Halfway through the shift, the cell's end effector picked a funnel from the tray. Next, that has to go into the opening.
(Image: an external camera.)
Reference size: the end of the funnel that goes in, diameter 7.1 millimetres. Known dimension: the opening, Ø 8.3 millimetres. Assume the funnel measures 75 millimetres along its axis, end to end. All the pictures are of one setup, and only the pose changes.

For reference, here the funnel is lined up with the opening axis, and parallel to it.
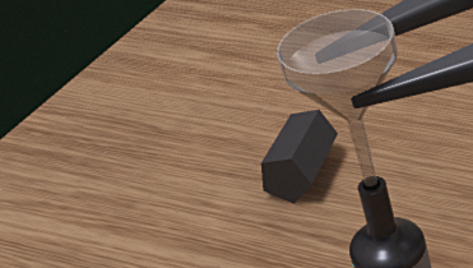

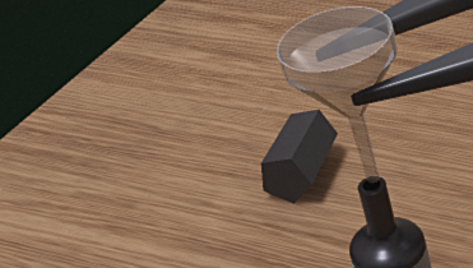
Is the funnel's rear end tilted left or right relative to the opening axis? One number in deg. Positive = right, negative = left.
-1
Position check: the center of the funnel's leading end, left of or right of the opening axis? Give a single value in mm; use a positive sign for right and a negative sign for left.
1
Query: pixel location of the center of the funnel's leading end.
[373, 178]
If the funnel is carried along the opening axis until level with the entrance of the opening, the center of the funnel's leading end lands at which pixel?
[374, 182]

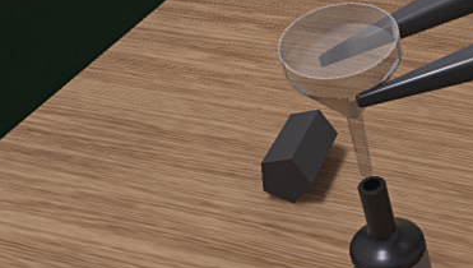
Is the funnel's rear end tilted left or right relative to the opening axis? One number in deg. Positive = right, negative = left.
2
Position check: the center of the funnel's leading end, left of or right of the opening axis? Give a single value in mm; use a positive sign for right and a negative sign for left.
-1
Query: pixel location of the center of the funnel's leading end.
[366, 173]
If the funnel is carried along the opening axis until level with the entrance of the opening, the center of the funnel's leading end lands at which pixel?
[370, 187]

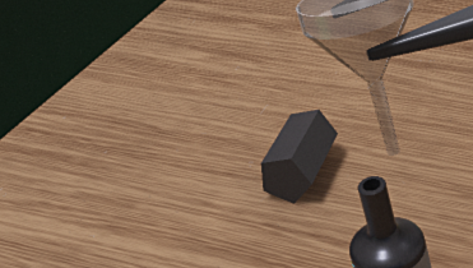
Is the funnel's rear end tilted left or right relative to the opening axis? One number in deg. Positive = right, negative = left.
-1
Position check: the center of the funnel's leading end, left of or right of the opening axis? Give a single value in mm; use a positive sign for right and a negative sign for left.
13
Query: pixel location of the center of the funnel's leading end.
[393, 152]
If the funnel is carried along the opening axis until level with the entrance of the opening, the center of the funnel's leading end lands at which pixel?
[398, 173]

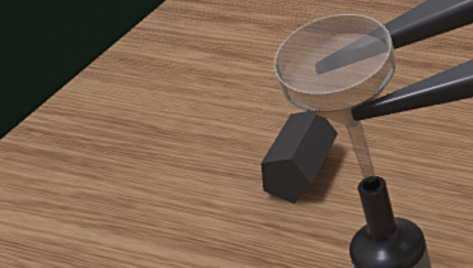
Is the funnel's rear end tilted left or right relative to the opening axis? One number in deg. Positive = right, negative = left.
-2
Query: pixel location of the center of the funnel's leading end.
[369, 177]
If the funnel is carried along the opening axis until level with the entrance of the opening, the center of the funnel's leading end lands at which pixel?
[370, 179]

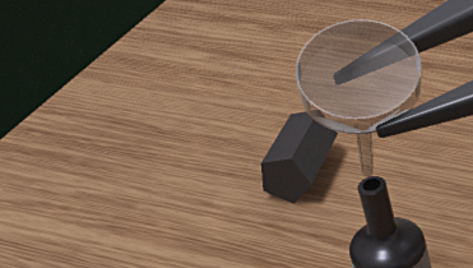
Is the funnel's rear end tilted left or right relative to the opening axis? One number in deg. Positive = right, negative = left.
5
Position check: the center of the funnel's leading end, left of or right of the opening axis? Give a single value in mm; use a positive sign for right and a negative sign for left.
0
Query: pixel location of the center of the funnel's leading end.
[367, 171]
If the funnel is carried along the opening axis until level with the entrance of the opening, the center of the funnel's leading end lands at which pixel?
[370, 182]

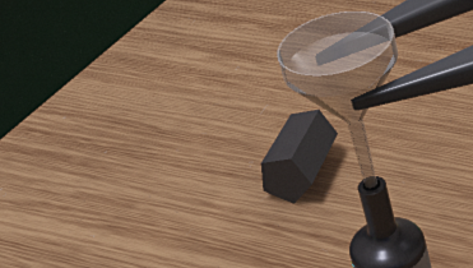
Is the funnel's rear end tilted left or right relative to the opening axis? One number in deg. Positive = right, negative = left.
0
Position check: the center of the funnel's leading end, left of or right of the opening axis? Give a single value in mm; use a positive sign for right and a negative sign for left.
0
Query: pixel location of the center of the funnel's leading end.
[370, 183]
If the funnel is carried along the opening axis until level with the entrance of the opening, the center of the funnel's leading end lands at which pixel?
[371, 184]

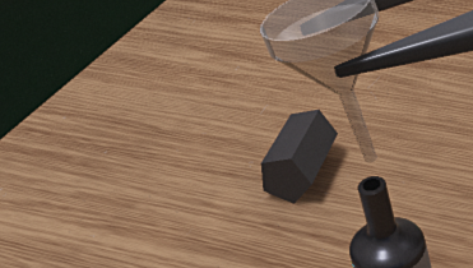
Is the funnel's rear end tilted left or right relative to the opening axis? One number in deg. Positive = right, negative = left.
-6
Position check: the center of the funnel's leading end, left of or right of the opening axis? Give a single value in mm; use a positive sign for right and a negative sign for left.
3
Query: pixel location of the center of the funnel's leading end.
[371, 159]
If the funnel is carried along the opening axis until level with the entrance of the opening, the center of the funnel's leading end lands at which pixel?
[376, 180]
